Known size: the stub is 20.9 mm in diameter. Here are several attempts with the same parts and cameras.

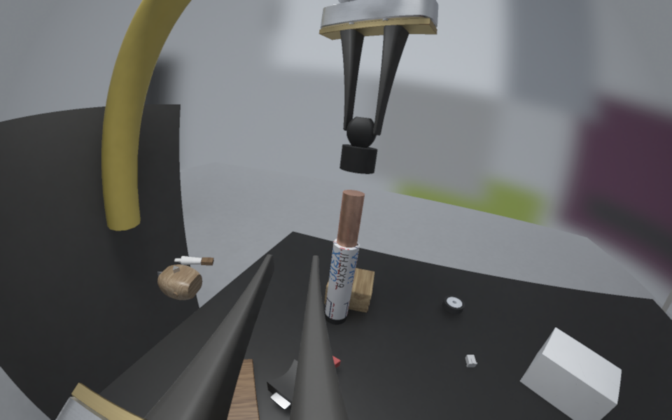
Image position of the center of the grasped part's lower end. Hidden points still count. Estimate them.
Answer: [357, 170]
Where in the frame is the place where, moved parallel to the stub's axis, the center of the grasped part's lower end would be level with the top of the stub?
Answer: [353, 192]

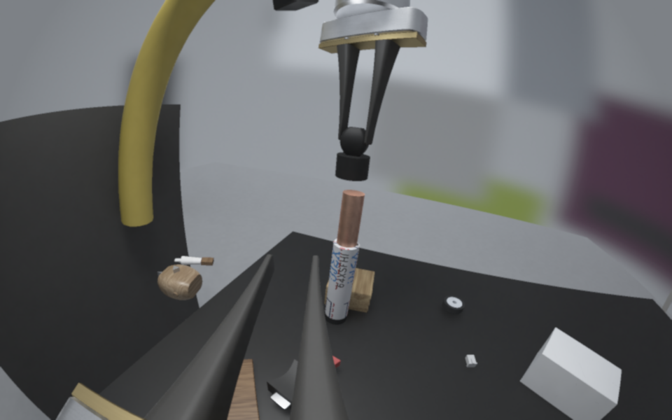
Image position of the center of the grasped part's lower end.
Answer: [351, 176]
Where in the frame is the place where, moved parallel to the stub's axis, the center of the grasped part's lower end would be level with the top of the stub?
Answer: [349, 188]

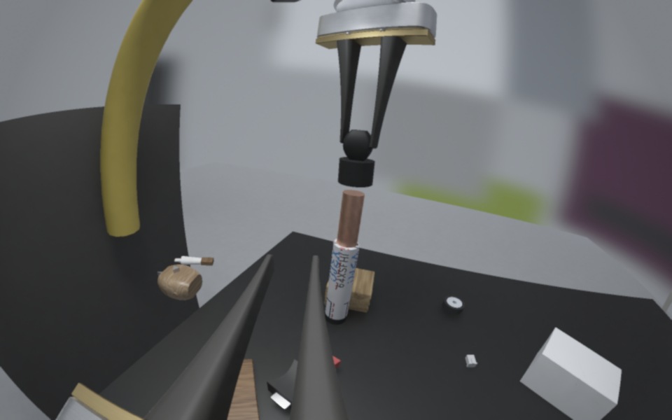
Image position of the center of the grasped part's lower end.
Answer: [355, 182]
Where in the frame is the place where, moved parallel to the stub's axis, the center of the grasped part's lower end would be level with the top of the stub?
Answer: [353, 193]

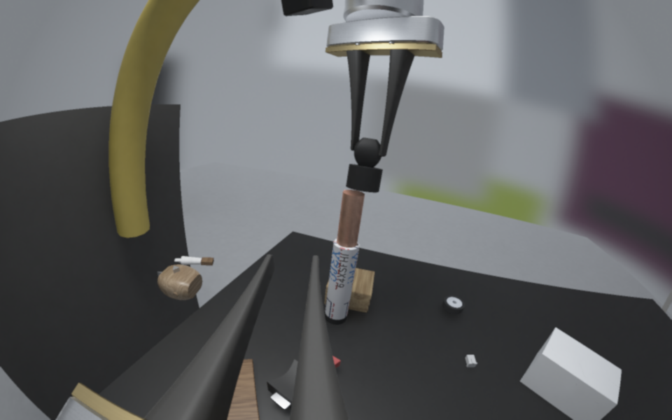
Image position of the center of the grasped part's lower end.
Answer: [362, 188]
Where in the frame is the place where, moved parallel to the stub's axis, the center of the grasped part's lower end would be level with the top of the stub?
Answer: [361, 192]

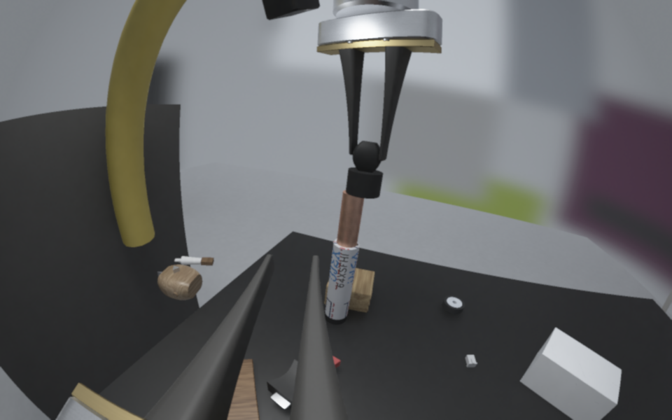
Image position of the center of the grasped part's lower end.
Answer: [362, 193]
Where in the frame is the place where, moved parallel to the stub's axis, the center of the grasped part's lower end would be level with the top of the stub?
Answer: [362, 194]

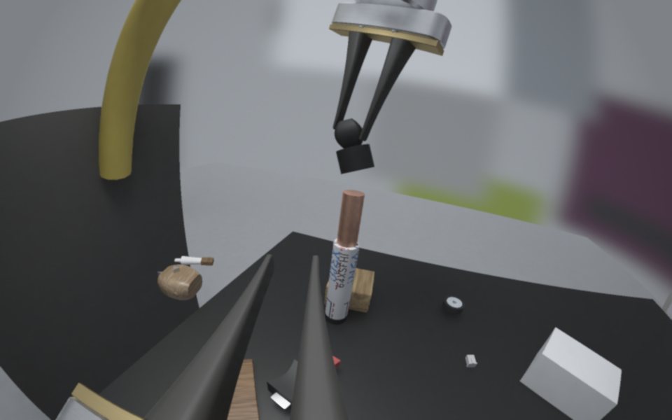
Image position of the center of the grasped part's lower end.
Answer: [357, 170]
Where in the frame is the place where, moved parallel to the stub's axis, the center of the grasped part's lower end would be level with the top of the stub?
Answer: [354, 191]

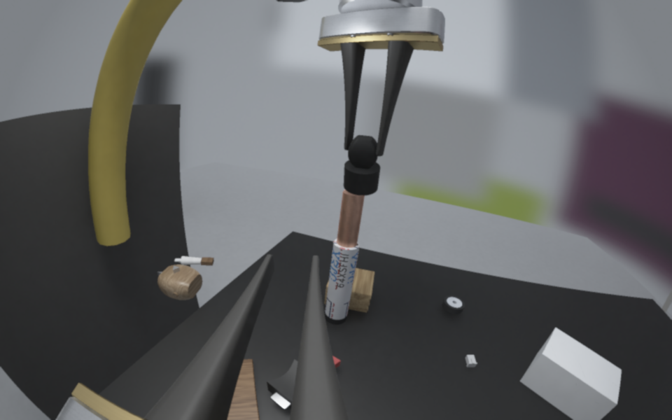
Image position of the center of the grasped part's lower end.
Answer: [360, 186]
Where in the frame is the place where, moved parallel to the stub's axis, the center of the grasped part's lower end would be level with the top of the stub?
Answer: [359, 193]
